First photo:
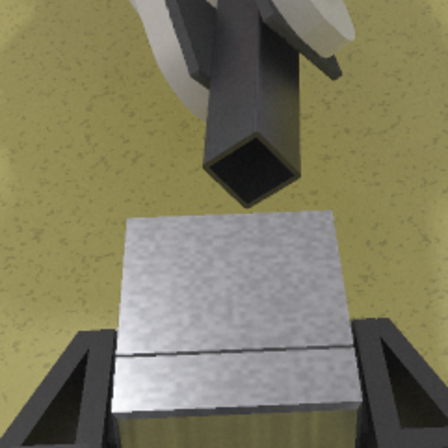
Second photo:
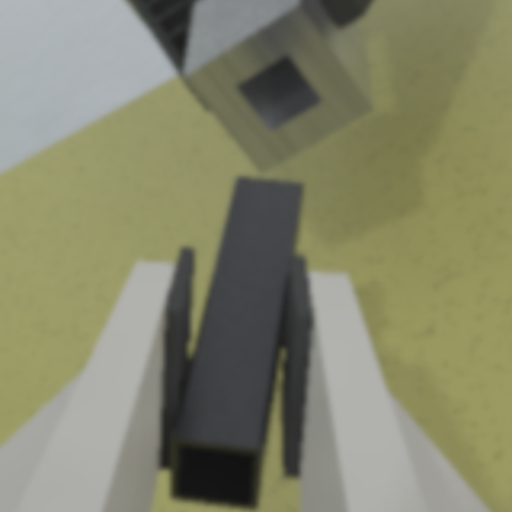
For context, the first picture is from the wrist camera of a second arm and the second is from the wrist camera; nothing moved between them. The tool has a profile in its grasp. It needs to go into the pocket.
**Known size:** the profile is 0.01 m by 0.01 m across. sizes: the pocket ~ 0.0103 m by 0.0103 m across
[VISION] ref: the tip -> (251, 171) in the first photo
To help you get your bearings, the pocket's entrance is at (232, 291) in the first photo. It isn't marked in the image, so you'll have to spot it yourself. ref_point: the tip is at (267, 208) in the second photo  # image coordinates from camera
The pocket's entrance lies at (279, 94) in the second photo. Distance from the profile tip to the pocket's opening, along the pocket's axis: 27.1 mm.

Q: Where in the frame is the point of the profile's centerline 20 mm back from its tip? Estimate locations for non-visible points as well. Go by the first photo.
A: (254, 86)
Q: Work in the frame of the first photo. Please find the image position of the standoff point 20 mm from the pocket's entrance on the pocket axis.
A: (228, 189)
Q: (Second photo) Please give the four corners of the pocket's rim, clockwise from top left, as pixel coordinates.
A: (235, 86), (288, 53), (323, 101), (270, 132)
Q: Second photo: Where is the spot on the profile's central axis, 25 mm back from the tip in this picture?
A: (246, 316)
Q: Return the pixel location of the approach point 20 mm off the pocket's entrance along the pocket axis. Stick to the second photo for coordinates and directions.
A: (277, 160)
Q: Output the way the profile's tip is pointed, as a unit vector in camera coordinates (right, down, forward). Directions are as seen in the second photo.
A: [0.14, -0.61, 0.78]
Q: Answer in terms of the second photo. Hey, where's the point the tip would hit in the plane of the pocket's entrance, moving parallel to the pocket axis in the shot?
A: (270, 114)
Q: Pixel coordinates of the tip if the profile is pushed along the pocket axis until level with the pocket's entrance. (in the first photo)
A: (260, 304)
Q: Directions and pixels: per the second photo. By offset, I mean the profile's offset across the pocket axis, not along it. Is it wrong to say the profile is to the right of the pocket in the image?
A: Yes
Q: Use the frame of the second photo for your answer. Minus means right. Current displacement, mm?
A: 1 mm
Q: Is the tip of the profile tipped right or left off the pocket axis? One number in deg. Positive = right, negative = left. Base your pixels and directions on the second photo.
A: 5
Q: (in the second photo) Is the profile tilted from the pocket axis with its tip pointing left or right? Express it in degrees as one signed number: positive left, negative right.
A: -5
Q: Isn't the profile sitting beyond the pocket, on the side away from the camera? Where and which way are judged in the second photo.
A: Yes
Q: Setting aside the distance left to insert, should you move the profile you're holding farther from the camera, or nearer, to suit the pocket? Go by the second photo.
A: Nearer
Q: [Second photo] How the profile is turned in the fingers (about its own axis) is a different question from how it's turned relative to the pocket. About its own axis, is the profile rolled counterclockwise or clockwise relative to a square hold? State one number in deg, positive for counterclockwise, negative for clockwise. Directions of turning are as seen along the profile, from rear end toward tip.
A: 0
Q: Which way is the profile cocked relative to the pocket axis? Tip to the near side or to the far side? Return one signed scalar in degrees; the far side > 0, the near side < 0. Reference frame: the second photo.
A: 1
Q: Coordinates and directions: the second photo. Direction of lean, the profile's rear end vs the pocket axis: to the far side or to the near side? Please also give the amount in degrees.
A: near side, 1°
